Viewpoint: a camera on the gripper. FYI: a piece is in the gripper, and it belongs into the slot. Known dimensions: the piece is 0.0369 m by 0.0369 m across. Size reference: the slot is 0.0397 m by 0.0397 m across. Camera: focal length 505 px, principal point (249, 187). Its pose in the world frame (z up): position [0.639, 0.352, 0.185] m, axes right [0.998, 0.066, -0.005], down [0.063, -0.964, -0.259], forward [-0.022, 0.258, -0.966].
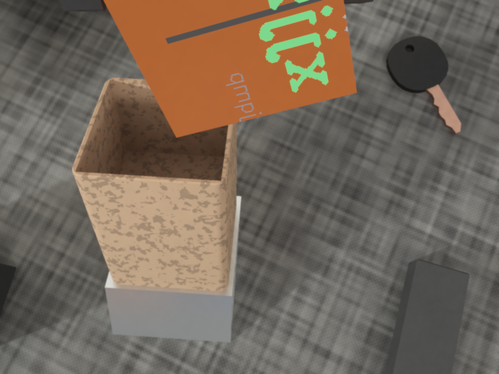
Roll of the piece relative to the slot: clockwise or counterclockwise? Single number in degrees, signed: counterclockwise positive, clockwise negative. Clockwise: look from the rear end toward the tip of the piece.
7.2

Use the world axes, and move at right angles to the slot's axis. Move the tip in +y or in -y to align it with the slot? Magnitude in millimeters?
13 mm +y

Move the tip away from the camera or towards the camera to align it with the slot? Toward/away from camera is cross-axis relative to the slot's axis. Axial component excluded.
Away

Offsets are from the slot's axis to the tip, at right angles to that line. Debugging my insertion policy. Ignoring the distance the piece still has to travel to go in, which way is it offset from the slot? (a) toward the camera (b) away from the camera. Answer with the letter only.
a

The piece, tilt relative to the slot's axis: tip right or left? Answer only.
Right

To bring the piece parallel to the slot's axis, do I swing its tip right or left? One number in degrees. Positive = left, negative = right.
16.6

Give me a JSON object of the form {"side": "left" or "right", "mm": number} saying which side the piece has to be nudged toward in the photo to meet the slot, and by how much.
{"side": "left", "mm": 25}

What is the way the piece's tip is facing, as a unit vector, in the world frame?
[0.29, -0.40, -0.87]

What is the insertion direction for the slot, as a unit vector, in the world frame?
[0.00, -0.42, -0.91]

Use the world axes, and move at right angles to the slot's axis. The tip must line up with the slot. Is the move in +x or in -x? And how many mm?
28 mm -x

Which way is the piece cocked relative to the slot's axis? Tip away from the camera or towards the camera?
Towards

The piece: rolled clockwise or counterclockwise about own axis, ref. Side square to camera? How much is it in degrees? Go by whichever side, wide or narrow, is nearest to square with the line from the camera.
6.2 degrees clockwise
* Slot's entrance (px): (160, 125)
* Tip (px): (257, 62)
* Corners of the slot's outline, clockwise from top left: (110, 79), (233, 86), (221, 180), (75, 171)
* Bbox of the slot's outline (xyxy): [75, 79, 233, 180]
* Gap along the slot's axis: 35 mm
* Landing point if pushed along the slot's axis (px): (253, 167)
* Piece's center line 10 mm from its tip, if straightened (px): (259, 22)
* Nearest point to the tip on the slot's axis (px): (144, 19)
